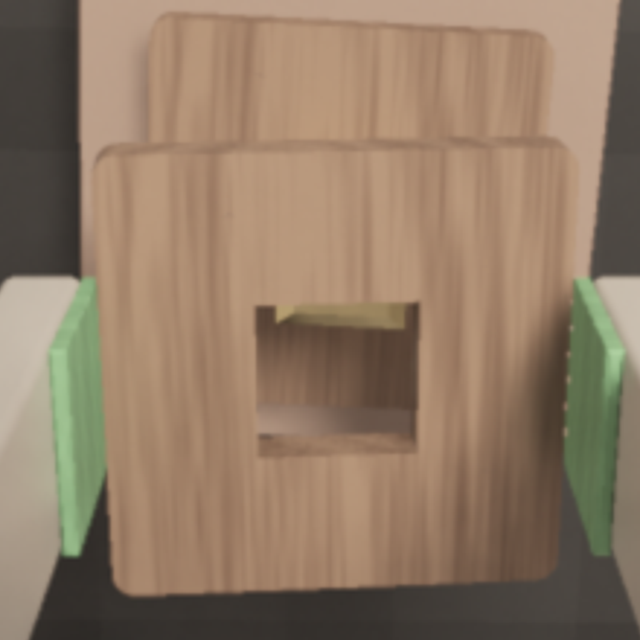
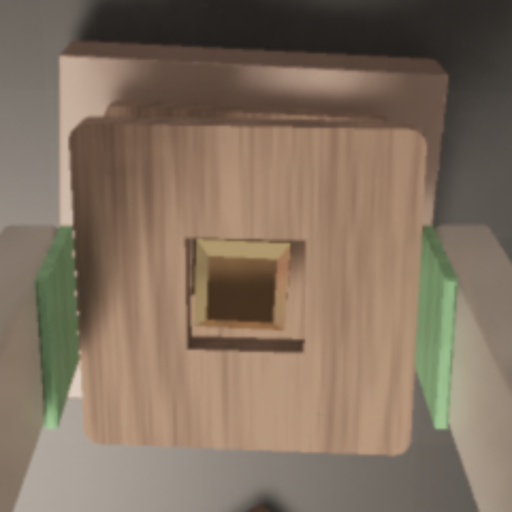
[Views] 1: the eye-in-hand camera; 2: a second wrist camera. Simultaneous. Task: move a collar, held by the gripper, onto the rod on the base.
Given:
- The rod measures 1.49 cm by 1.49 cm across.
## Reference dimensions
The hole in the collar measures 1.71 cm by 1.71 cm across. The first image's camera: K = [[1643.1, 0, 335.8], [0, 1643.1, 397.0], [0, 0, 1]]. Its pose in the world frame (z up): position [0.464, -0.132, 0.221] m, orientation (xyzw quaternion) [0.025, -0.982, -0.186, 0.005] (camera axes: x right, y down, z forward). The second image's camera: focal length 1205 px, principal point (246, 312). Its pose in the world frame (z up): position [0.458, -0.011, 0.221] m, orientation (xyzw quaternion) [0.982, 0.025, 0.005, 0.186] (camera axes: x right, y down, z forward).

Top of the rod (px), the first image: (343, 269)
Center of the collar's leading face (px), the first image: (333, 362)
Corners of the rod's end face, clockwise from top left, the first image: (297, 221), (394, 225), (388, 317), (293, 312)
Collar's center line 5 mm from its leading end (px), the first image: (337, 379)
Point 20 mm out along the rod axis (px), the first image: (344, 326)
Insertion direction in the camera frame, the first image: [0.00, -0.36, 0.93]
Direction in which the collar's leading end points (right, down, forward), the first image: [-0.08, -0.37, 0.92]
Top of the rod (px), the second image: (241, 289)
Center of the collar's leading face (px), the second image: (248, 283)
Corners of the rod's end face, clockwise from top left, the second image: (208, 255), (277, 259), (273, 323), (205, 320)
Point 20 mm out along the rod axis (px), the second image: (240, 338)
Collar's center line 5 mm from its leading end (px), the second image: (245, 295)
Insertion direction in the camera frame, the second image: [0.00, -0.36, 0.93]
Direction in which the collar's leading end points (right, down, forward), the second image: [0.08, -0.35, 0.93]
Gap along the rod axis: 13.9 mm
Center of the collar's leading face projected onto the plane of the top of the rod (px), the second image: (248, 253)
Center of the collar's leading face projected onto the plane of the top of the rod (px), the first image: (333, 320)
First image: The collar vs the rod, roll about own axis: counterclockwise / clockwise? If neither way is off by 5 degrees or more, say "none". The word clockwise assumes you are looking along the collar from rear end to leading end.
none
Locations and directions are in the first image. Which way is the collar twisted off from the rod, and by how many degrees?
Counterclockwise, 3°
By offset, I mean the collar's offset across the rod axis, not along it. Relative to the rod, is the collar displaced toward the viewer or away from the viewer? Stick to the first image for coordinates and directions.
Away from the viewer
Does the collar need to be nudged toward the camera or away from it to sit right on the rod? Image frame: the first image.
Toward it
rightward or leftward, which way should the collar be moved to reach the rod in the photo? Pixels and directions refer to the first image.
rightward
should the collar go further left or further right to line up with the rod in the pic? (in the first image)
further right
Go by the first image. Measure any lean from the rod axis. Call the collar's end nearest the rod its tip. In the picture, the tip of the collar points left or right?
left
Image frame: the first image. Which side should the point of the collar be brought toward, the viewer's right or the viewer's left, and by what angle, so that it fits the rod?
The viewer's right, 5°
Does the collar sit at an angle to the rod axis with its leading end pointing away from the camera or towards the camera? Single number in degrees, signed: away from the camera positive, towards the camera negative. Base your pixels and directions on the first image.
-1
